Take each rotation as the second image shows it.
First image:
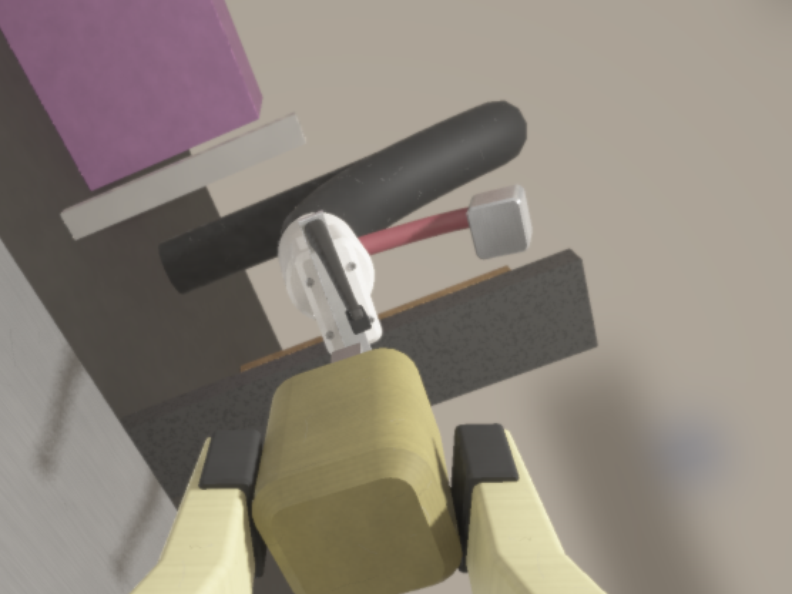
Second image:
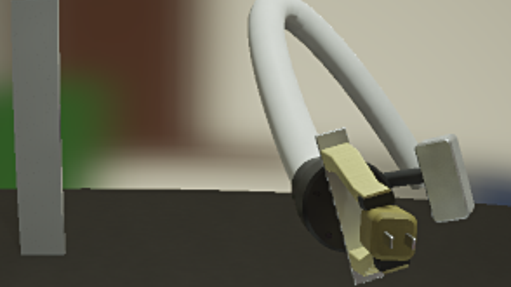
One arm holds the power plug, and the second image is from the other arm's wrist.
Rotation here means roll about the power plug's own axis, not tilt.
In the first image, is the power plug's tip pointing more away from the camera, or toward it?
Away
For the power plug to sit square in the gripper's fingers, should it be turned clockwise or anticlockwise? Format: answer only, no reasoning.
Anticlockwise
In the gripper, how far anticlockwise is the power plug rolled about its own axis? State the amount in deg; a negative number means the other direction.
-19
